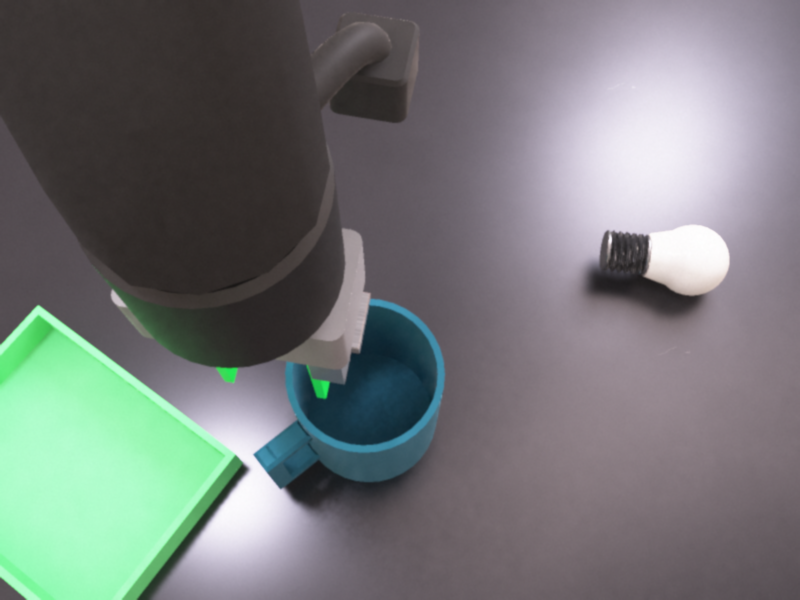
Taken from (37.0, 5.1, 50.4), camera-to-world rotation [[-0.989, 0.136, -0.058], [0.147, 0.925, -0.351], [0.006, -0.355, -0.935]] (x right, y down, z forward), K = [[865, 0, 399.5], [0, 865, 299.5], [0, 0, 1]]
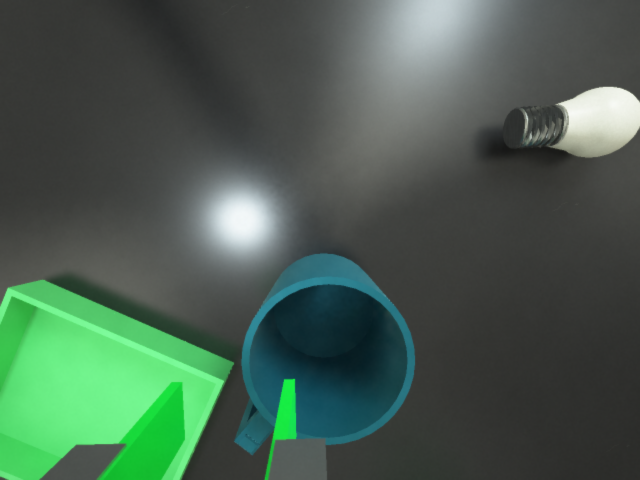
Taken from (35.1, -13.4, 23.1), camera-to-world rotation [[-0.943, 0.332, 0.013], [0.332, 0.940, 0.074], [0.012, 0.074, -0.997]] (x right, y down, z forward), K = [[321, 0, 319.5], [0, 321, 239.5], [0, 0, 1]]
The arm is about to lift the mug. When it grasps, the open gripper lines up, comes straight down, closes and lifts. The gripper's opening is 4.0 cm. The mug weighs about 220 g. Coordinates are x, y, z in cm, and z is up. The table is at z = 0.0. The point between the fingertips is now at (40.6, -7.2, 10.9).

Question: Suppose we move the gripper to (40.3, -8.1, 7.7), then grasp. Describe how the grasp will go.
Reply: It's held firmly, and lifts cleanly.
